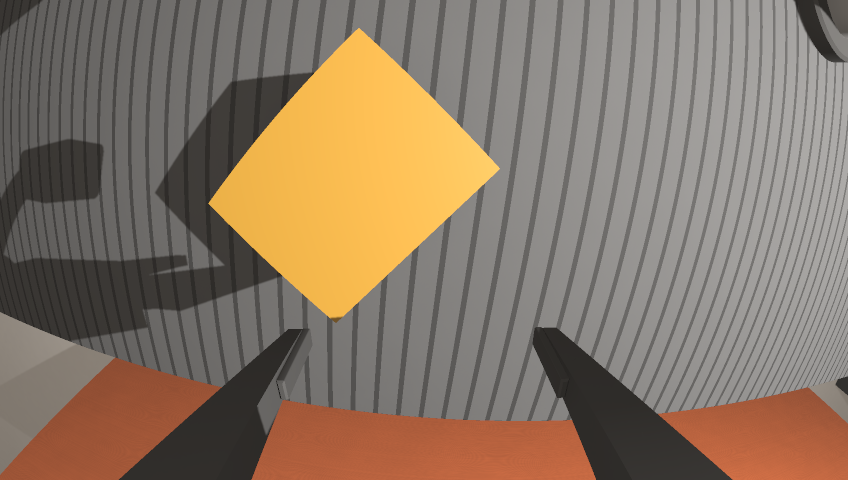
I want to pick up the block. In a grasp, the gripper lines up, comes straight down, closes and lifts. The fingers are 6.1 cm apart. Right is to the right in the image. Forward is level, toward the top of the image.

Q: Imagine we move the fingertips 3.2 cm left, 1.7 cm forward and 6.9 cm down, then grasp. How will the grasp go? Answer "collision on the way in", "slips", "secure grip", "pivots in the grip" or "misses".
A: collision on the way in
